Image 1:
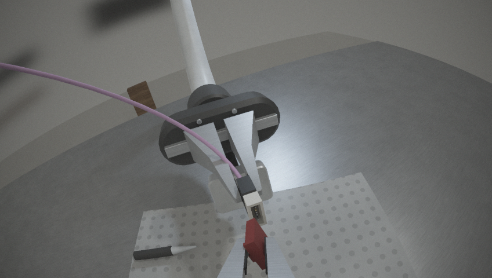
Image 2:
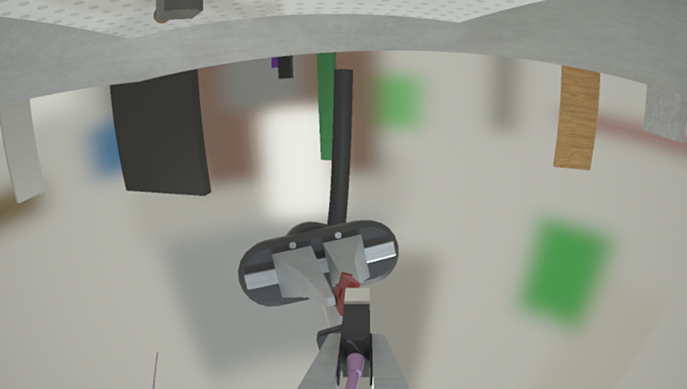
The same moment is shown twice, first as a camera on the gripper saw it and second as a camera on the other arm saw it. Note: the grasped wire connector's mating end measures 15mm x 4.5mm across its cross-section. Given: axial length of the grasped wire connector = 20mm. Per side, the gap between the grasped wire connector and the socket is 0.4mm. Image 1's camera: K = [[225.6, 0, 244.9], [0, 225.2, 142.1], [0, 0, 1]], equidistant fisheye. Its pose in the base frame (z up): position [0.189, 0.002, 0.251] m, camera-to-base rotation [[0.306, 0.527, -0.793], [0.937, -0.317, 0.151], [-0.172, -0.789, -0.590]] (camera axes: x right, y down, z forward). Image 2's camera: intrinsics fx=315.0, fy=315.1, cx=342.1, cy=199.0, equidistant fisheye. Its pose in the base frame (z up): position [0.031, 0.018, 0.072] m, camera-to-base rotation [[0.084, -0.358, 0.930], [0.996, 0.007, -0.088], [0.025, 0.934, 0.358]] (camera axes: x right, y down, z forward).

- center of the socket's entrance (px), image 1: (257, 215)
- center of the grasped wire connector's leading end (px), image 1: (258, 230)
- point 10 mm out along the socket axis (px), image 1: (263, 228)
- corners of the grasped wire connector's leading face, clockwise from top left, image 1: (246, 221), (254, 217), (269, 238), (261, 242)
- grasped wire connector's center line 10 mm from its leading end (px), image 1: (258, 242)
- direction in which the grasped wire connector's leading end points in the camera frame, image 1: [0.04, -0.23, 0.97]
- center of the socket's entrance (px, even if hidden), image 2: (357, 310)
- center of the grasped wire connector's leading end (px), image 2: (350, 300)
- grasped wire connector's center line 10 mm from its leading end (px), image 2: (346, 294)
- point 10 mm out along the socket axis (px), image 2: (358, 296)
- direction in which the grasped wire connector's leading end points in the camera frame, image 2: [0.17, -0.05, -0.98]
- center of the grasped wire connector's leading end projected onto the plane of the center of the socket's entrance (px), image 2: (349, 317)
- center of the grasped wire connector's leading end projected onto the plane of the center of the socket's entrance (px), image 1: (250, 213)

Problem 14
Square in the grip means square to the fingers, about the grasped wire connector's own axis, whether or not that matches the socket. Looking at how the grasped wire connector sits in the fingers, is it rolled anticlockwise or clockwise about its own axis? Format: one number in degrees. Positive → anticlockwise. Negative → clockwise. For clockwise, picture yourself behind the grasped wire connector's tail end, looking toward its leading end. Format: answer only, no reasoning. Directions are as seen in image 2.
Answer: 27

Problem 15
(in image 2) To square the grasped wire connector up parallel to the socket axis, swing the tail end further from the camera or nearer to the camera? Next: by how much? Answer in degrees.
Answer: 17° nearer

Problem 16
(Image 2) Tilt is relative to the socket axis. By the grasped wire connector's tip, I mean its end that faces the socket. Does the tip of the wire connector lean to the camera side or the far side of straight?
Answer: It leans to the camera side, by 17°.

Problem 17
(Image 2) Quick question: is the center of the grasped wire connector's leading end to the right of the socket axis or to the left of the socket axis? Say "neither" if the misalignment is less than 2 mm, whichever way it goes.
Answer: left

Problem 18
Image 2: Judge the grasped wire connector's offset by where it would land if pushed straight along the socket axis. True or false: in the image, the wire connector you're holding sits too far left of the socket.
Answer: True

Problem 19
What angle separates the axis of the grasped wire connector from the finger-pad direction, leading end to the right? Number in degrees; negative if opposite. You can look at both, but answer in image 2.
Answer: 0

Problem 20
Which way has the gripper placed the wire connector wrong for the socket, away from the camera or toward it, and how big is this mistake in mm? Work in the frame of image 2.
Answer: Away from the camera, 3.7 mm.

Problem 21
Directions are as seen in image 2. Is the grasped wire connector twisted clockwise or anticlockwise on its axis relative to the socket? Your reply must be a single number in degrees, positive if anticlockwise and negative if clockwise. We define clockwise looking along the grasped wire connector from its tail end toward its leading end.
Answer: 17

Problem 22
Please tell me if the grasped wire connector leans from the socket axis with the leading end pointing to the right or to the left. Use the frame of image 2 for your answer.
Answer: right

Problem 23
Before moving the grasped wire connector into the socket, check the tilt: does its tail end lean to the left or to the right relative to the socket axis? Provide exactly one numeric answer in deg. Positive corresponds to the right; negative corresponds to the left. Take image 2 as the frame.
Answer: -13
